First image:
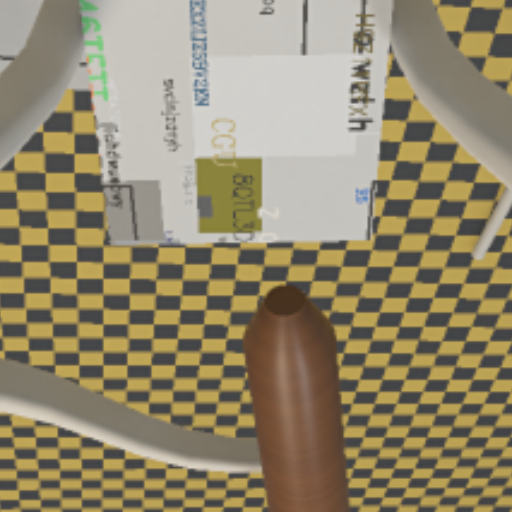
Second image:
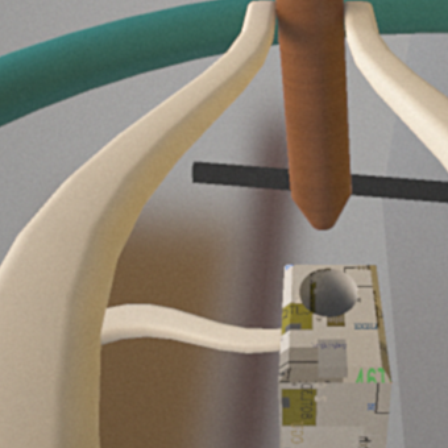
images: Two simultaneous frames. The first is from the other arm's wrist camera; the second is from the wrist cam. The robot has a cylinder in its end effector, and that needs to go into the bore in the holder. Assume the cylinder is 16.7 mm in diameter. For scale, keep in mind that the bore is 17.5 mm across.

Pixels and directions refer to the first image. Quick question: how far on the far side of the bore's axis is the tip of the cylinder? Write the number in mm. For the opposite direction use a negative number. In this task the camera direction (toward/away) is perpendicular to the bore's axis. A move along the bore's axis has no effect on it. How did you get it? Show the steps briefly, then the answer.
The first image: leading end at (284, 300), bore at (282, 187)
The second image: leading end at (323, 222), bore at (328, 291)
Let g be the gap along the axis, d the offset away from the first image's camera, and s the offset to the right in the first image
s ≈ 0.8 mm
In the first image it looks 19.2 mm out along the axis: 0.7 g - 0.72 d = 19.2
In the second image it looks -1.9 mm across the axis (right is positive): 0.99 d - 0.11 s = -1.9
Solving: g = 25.5 mm, d = -1.8 mm
Answer: -1.8
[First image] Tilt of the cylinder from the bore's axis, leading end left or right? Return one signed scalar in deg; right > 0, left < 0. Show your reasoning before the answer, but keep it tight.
Leading end at (284, 300)
50 mm back along its center line: (304, 473)
If it were straight, that would be at (281, 460)
The difference has a component of 23.8 px right
At about 5.02 px/mm, that's 23.8 / 5.02 = 4.7 mm
Its back end leans asin(4.7 / 50) = 5° that way, so its leading end points left
Answer: -5
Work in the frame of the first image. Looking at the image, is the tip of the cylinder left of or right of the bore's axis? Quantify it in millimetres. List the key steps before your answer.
Leading end at (284, 300), bore at (282, 187)
Gap along the axis ≈ 25.6 mm
Pushed straight in, it lands at (286, 195)
Its miss has a component of 5.0 px right
Scale that way ≈ 6.3 px/mm
Offset = 5.0 / 6.3 = 0.8 mm
Answer: 0.8 mm right
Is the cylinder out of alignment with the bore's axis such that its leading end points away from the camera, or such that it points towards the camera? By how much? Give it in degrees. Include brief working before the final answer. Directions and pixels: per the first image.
Leading end at (284, 300)
50 mm back along its center line: (304, 473)
If it were straight, that would be at (281, 460)
The difference has a component of 13.6 px towards the camera
At about 4.72 px/mm, that's 13.6 / 4.72 = 2.9 mm
Its back end leans asin(2.9 / 50) = 3° that way, so its leading end points away from the camera
Answer: 3° away
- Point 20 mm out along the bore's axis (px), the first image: (280, 269)
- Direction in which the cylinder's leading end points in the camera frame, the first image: [-0.10, -0.84, -0.54]
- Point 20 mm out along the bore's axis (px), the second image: (329, 239)
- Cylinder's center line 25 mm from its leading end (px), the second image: (318, 143)
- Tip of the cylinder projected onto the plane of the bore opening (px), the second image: (322, 289)
